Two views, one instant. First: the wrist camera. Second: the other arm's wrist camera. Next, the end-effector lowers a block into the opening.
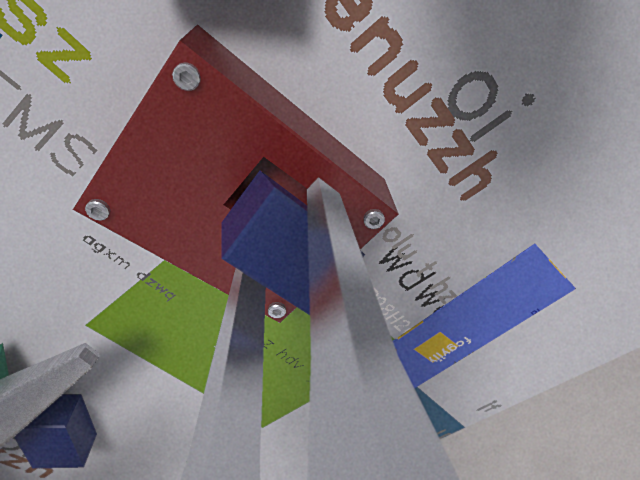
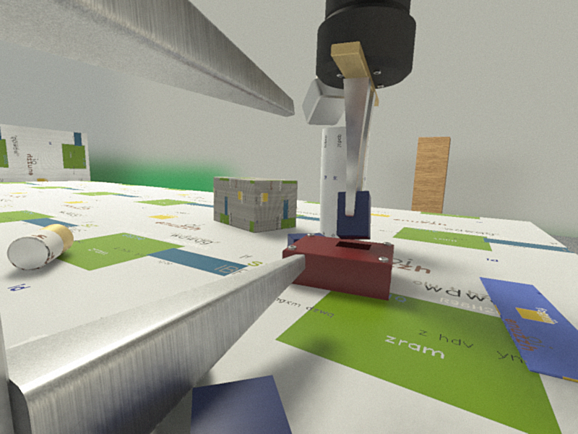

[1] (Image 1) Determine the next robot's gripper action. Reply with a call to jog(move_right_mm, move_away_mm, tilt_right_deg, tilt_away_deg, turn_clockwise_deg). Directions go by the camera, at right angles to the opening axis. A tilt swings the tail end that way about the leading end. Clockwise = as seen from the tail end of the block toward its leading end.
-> jog(0.8, -1.0, -7, 20, 0)
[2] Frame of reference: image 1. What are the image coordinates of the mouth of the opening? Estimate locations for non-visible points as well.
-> (279, 206)
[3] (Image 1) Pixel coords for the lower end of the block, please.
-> (275, 220)
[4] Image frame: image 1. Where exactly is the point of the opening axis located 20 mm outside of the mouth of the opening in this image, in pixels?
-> (277, 247)
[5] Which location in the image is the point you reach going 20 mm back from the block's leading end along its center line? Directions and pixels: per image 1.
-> (286, 238)
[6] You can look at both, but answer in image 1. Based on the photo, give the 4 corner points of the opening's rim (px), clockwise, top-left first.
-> (263, 156), (334, 208), (293, 250), (223, 204)
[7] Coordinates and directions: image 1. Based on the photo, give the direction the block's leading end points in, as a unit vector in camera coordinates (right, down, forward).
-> [-0.22, -0.25, 0.94]
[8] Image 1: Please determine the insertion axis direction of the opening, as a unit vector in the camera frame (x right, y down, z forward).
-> [-0.06, -0.57, 0.82]
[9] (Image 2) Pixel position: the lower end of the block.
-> (353, 238)
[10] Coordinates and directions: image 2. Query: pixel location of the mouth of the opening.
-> (353, 245)
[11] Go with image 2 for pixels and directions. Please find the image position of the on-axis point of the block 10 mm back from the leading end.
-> (354, 225)
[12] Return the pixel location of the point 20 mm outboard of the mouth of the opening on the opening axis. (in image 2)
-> (355, 220)
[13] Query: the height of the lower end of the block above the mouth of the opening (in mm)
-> 6.2
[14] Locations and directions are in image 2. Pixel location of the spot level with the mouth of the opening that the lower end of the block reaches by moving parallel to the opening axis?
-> (353, 245)
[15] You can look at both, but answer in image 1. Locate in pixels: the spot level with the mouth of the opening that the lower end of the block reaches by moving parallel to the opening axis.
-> (276, 209)
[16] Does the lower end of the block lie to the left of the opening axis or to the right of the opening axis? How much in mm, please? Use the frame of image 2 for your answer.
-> 0.2 mm left
